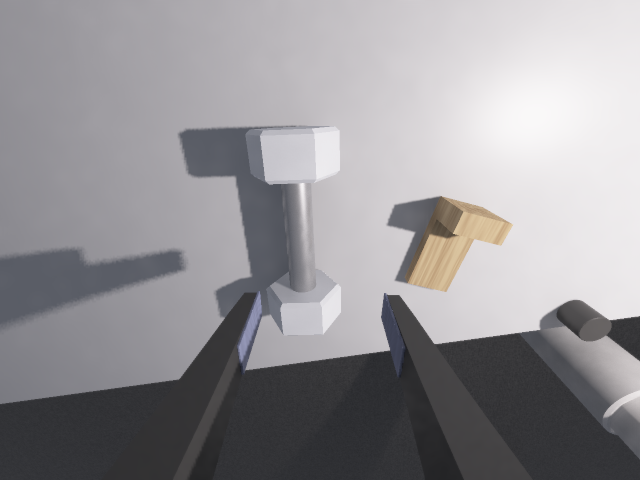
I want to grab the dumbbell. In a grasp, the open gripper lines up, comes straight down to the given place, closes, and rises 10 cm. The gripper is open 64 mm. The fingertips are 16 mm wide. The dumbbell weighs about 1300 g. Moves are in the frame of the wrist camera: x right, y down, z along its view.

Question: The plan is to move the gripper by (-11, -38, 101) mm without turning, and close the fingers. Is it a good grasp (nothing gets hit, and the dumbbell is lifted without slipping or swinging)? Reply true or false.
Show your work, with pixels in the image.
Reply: Open fingertips: (272, 234) and (344, 235)
Their height above the table: 20 mm
Way in: clear.
The fingers overlap it by 22 mm from their tips.
Width at the pads: 24 mm
Once gripped, the pads press on it head-on.
Weight: about 1300 g
Center of mass: (299, 235), 4 mm horizontally from the middle of where it's gripped
The pads can hold that.
Answer: true
